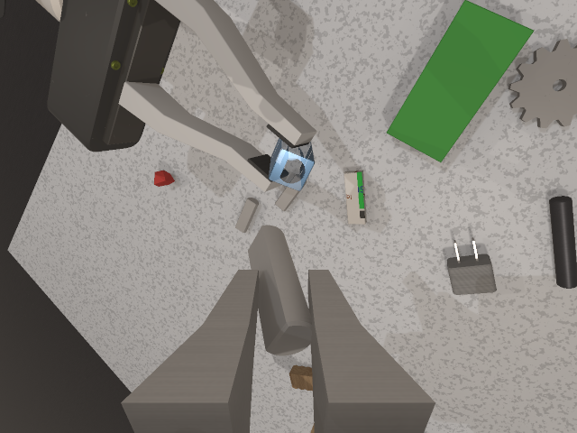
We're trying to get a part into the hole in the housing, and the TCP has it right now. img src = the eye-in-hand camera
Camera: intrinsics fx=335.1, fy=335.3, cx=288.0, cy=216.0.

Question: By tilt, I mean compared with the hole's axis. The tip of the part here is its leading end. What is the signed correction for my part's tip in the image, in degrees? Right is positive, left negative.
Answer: 13°
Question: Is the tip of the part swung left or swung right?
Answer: It's swung left.
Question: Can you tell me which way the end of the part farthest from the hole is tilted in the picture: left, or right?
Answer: Right
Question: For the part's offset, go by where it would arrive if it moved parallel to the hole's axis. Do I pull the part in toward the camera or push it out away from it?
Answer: Push it out away from the camera, 2 mm.
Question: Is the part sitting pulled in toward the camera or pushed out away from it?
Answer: Pulled in toward the camera, 2 mm.
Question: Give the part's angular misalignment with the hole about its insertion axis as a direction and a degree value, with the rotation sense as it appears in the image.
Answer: clockwise 5 deg
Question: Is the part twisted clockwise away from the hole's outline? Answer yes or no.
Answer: Yes
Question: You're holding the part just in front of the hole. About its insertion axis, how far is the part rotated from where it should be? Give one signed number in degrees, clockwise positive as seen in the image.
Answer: +5°
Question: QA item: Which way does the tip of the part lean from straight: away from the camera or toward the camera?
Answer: The tip leans 5° toward the camera.
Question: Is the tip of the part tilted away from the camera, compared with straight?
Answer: No
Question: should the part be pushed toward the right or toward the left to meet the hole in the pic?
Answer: toward the right
